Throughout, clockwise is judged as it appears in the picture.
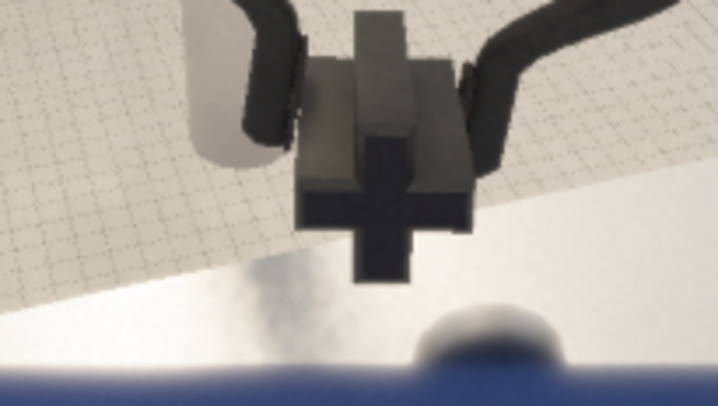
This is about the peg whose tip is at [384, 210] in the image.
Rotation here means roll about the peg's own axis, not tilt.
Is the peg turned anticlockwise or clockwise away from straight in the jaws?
anticlockwise

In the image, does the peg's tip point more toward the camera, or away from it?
toward

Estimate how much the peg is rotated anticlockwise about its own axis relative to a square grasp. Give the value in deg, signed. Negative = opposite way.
9
